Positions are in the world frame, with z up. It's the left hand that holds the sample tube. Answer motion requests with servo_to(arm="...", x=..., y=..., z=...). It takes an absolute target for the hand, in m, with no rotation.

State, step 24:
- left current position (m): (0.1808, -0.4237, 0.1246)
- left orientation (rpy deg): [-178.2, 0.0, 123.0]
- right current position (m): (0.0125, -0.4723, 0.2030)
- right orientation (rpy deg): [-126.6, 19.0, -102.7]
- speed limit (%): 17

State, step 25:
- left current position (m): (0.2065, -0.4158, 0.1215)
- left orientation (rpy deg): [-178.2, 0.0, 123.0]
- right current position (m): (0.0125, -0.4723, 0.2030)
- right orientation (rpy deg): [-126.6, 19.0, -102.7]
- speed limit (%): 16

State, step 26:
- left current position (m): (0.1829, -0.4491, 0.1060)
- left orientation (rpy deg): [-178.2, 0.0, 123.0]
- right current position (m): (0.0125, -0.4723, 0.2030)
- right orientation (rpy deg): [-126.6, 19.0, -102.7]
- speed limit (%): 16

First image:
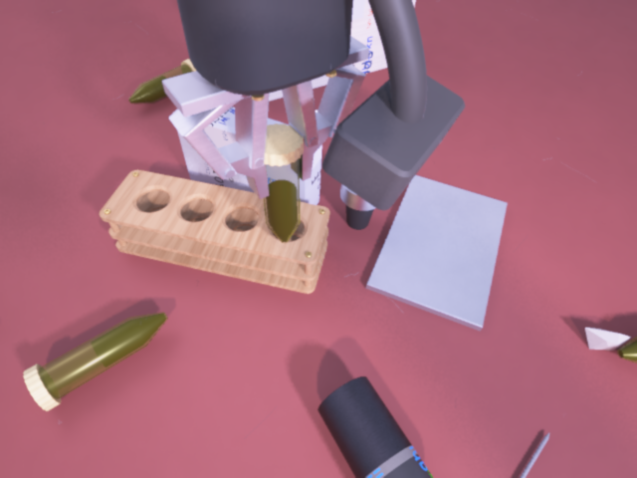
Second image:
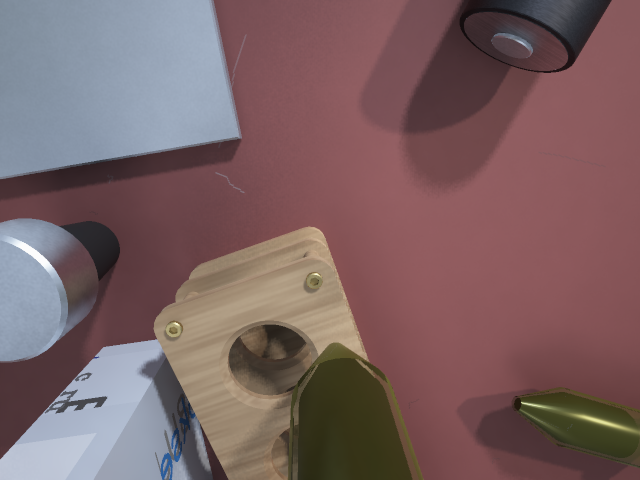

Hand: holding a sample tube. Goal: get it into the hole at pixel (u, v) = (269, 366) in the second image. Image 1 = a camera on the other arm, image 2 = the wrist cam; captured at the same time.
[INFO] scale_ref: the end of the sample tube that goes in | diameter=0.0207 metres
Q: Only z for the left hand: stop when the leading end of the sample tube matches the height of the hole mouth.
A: servo_to(arm="left", x=0.1829, y=-0.4491, z=0.0965)
